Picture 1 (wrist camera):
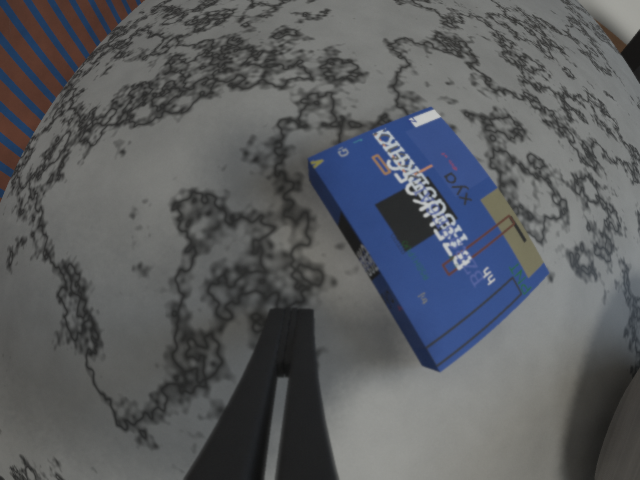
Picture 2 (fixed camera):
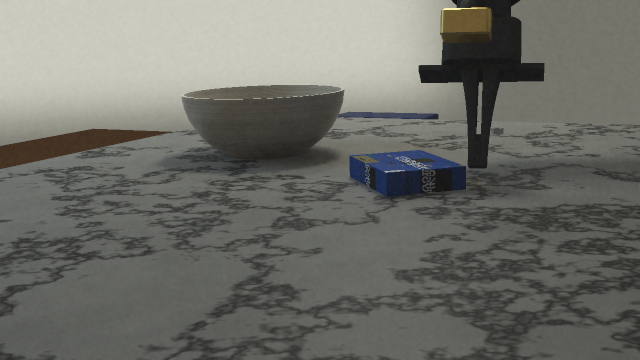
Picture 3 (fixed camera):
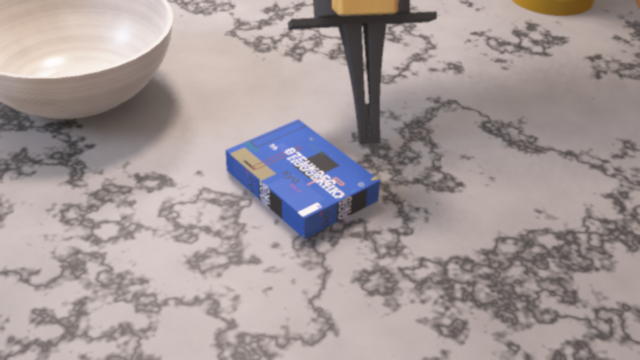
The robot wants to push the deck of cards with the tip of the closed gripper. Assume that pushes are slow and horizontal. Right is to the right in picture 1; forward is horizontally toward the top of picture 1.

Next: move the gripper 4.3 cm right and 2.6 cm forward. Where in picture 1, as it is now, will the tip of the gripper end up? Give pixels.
(399, 249)

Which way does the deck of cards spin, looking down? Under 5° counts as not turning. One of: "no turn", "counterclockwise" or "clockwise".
no turn

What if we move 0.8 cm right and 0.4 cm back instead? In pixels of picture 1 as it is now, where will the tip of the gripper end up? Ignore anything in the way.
(312, 324)

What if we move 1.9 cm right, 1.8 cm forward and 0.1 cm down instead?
(340, 268)

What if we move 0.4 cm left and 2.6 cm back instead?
(282, 380)
